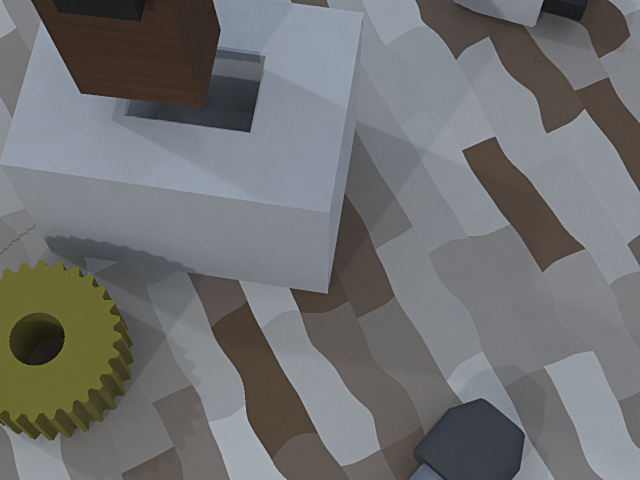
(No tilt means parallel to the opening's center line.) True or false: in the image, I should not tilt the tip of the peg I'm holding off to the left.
False
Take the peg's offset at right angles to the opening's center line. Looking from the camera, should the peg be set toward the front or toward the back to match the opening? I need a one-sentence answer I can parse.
It should be set toward the front.
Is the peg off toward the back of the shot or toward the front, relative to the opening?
Toward the back
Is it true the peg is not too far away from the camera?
No
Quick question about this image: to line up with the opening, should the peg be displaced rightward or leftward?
It should be displaced rightward.
